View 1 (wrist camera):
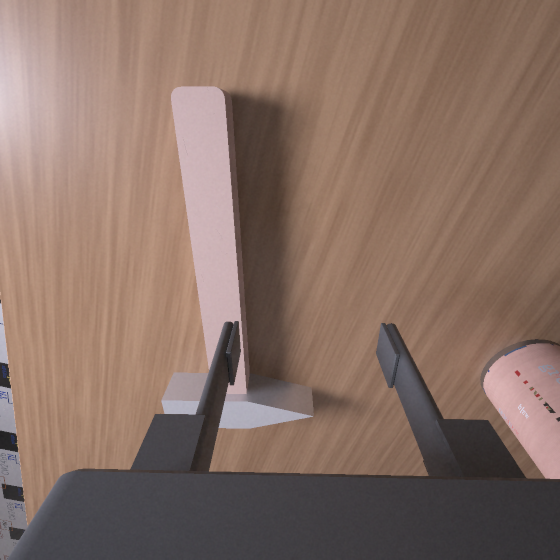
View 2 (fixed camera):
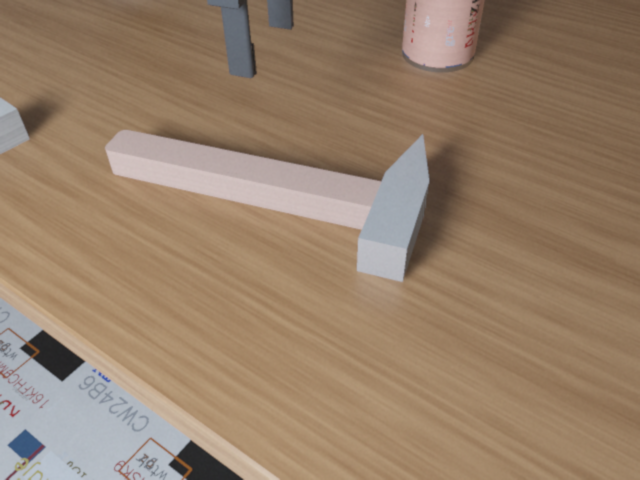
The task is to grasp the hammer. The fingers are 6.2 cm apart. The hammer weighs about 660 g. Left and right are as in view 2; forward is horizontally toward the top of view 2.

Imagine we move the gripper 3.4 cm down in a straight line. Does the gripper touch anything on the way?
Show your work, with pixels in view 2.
Path of the gripper's tip: (263, 49) to (267, 92)
Height above the table: 8.1 cm to 4.8 cm
Nothing is in the way.
Answer: No
